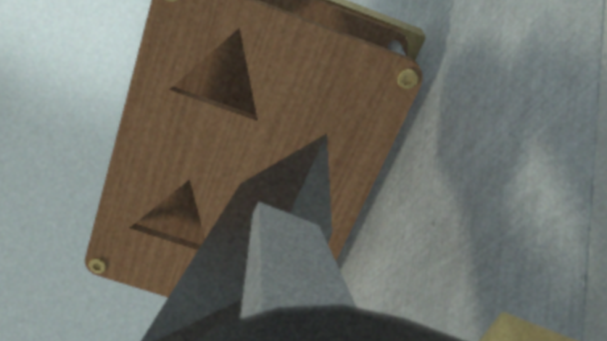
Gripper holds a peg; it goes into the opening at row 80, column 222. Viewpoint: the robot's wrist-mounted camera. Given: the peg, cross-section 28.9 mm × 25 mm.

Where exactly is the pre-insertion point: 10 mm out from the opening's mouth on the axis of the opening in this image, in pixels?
[219, 90]
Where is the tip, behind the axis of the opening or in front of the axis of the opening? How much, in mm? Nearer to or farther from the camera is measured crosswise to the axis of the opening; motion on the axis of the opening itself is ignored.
Behind, 5.0 mm
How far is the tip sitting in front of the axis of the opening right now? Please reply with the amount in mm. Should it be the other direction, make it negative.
-5.0
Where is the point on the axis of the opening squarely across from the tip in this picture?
[202, 154]
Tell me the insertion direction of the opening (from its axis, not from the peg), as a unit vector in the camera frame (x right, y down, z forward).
[0.05, -0.55, 0.84]
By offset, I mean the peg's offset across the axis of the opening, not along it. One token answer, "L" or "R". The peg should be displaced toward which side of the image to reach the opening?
L
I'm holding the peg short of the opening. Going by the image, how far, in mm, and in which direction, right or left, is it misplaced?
26.9 mm, right
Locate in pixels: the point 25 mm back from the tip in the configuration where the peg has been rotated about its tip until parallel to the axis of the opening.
[299, 228]
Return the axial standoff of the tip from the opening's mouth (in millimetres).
62.4 mm
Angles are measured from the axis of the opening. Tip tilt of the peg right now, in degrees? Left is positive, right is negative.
-12°
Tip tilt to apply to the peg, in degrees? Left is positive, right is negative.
+12°
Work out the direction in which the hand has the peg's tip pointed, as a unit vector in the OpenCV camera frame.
[0.25, -0.53, 0.81]
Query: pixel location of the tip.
[299, 184]
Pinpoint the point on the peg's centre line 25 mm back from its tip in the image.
[278, 227]
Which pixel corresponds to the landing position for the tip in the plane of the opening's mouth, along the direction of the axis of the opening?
[298, 105]
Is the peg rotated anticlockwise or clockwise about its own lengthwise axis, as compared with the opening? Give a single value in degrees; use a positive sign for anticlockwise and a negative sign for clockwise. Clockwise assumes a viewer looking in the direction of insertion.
-5
